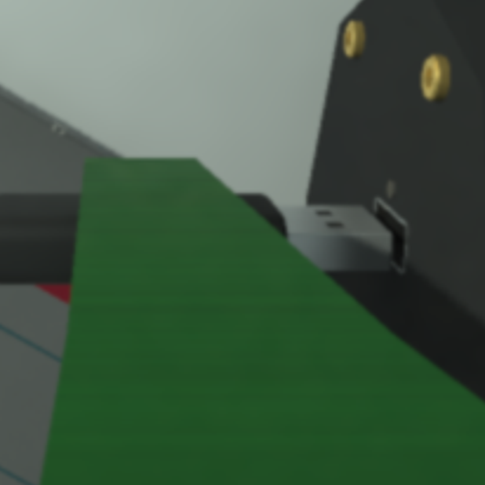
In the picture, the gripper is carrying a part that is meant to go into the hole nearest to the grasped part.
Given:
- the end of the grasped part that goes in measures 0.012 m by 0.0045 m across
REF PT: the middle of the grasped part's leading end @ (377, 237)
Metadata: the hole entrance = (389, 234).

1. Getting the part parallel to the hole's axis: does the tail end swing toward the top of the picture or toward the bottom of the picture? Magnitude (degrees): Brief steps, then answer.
Tip at (377, 237)
30 mm back along its center line: (121, 237)
If it were straight, that would be at (121, 228)
The difference has a component of 9.3 px toward the bottom of the picture
At about 8.56 px/mm, that's 9.3 / 8.56 = 1.1 mm
Its tail end leans asin(1.1 / 30) = 2° that way, so its tip points toward the top of the picture
So: up, 2°

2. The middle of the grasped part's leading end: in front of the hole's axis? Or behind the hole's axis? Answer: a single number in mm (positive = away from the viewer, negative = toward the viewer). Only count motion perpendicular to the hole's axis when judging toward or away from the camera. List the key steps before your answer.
Tip at (377, 237), hole at (389, 234)
Gap along the axis ≈ 1.2 mm
Pushed straight in, it lands at (387, 237)
Its miss has a component of 2.2 px away from the viewer
Scale that way ≈ 2.54 px/mm
Offset = 2.2 / 2.54 = 0.9 mm
So: +0.9

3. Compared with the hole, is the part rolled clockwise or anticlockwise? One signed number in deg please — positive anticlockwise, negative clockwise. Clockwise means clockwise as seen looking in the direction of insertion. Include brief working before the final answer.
Across its tip, its midline runs from (376, 256) to (378, 219)
Matched to the hole, that would run from (376, 256) to (378, 219)
So it's rolled about 0°
So: 0
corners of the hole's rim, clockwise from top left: (376, 199), (407, 227), (403, 272), (372, 240)
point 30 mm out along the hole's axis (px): (132, 224)
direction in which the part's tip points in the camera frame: [1.00, 0.00, 0.00]
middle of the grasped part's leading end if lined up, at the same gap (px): (379, 233)
